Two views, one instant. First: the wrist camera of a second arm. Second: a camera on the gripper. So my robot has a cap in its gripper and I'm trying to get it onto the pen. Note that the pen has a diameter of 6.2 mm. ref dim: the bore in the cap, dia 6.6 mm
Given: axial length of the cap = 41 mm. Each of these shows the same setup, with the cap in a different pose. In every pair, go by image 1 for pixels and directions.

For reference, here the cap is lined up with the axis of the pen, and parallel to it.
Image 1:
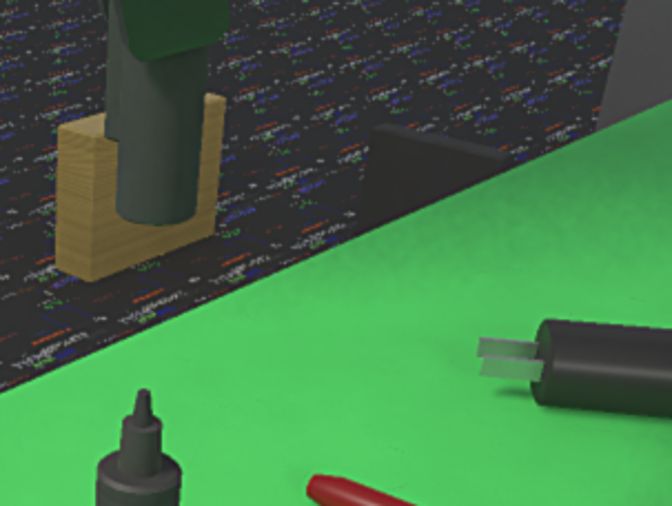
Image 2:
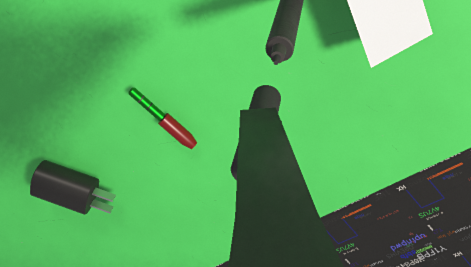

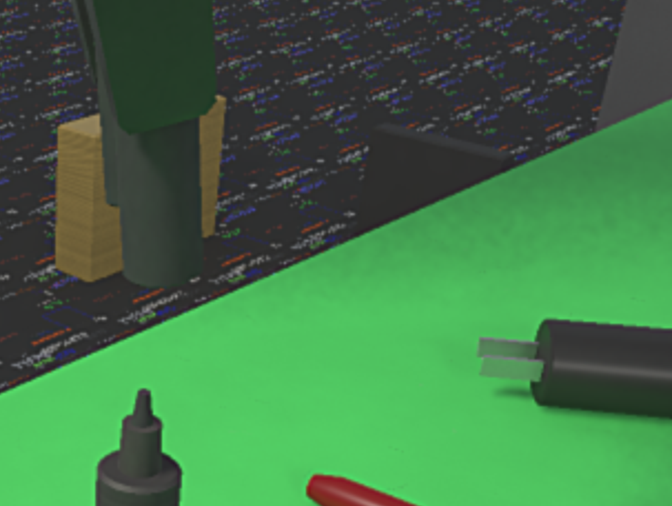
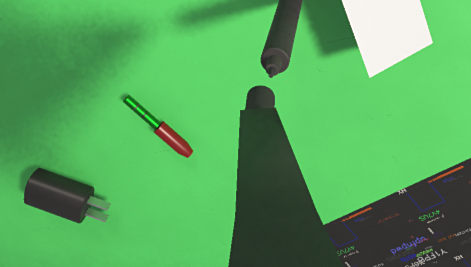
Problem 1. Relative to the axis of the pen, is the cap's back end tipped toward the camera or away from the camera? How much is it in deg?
Toward, 1.7°

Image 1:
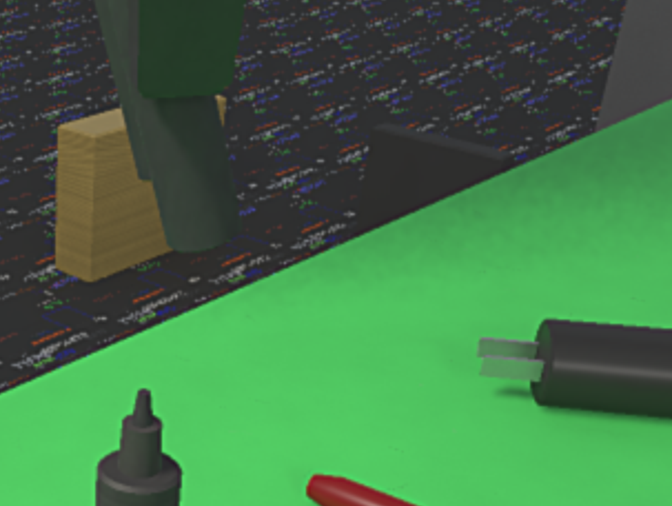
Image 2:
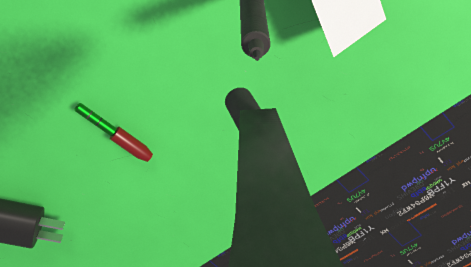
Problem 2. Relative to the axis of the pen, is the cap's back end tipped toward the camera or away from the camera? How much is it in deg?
Toward, 3.9°

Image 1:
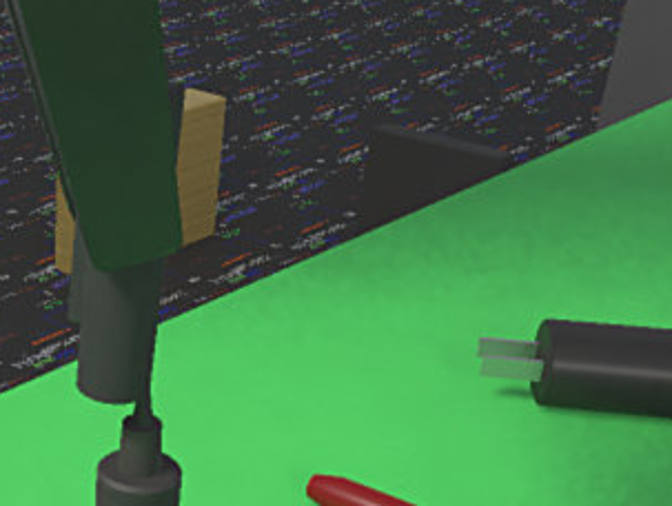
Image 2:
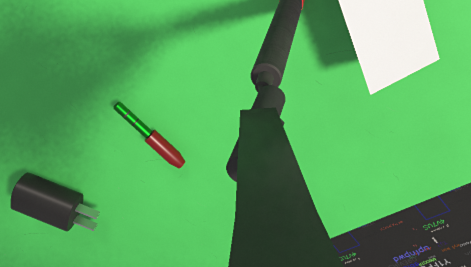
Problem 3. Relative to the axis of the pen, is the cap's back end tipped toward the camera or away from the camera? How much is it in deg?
Away, 0.6°

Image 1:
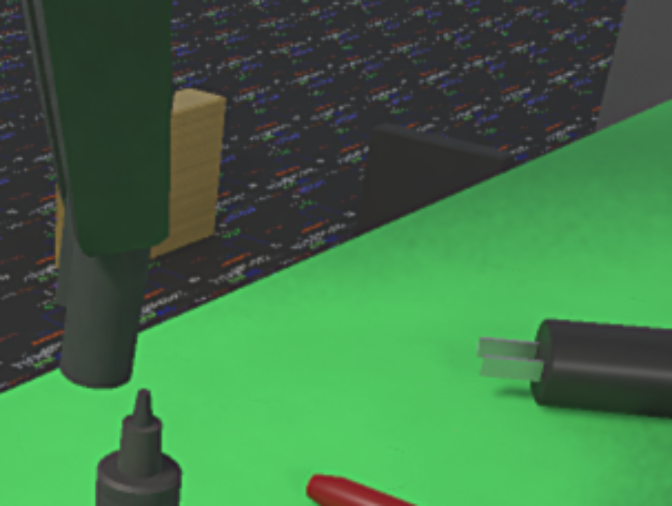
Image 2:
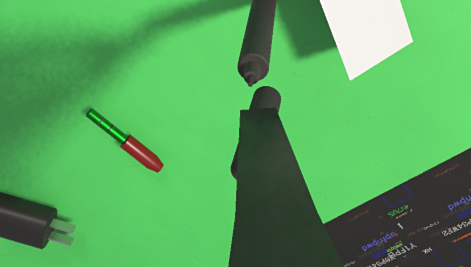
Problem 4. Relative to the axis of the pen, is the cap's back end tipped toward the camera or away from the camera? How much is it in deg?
Away, 0.1°
